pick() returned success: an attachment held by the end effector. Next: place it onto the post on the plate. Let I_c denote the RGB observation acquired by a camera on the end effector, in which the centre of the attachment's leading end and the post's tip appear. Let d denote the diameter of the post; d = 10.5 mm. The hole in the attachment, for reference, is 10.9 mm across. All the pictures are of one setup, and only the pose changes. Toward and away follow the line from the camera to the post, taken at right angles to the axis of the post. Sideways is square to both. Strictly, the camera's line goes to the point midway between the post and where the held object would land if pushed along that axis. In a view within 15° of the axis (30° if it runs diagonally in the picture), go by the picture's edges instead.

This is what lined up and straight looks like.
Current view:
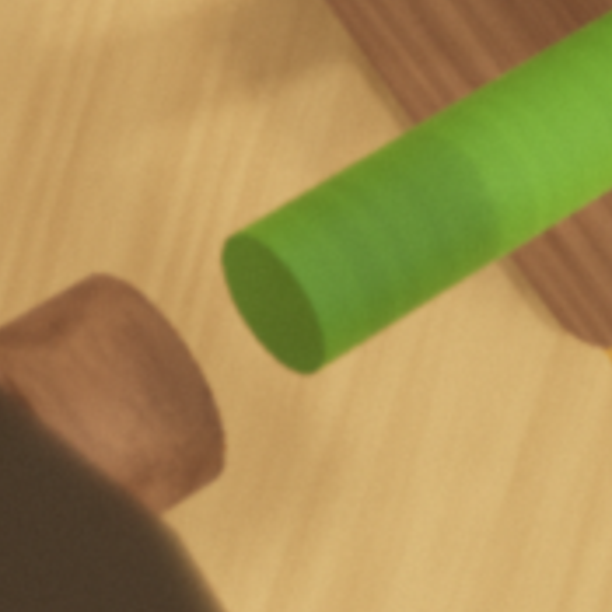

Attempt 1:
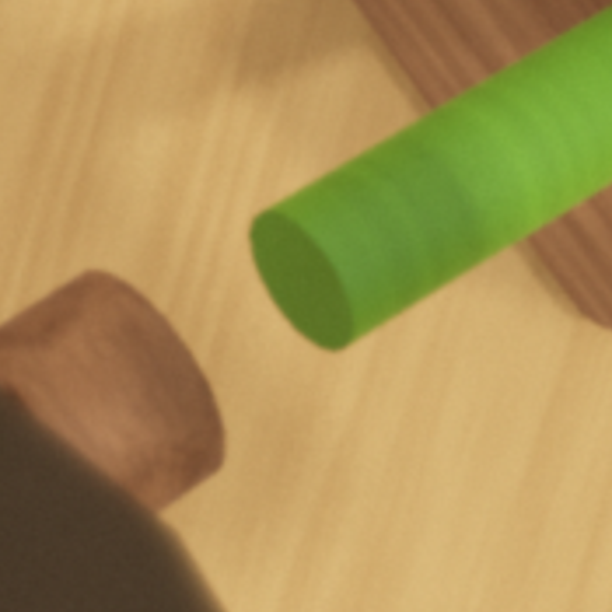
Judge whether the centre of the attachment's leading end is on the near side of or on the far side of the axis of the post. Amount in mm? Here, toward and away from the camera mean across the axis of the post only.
Near side, 0.2 mm
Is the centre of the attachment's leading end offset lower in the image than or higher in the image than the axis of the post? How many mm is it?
Higher, 0.1 mm

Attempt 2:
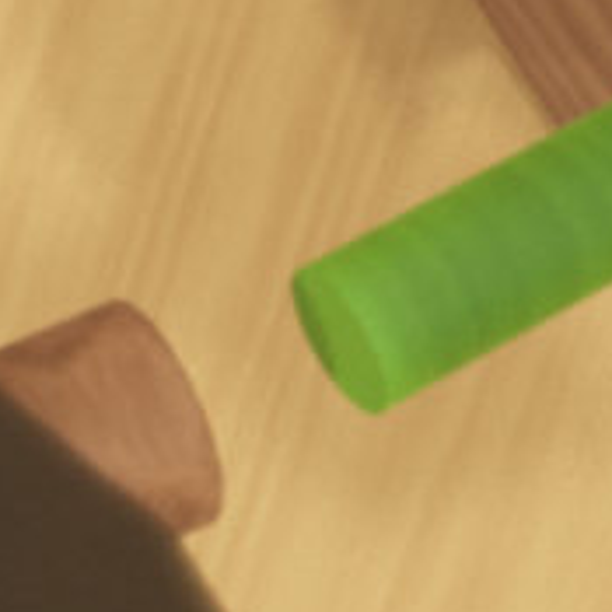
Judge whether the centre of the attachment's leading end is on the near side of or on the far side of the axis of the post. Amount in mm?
Far side, 0.5 mm
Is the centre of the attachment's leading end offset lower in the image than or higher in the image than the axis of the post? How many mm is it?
Higher, 1.4 mm

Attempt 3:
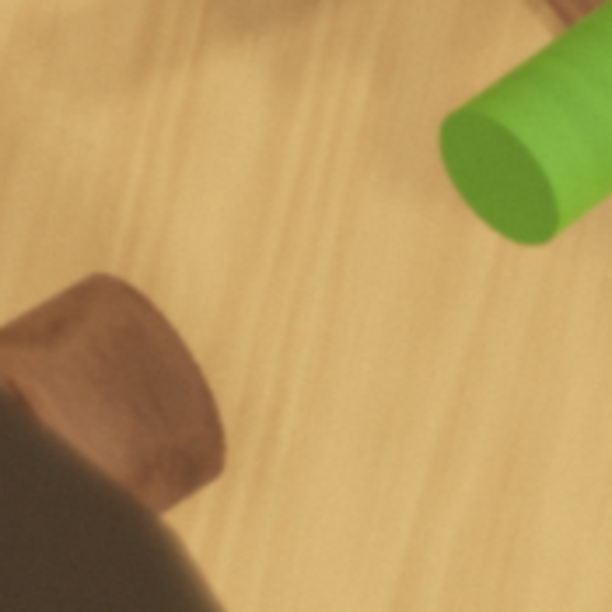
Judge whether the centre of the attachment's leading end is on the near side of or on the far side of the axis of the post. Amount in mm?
Far side, 5.4 mm
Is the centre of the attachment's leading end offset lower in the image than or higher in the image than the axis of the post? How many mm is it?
Higher, 2.7 mm
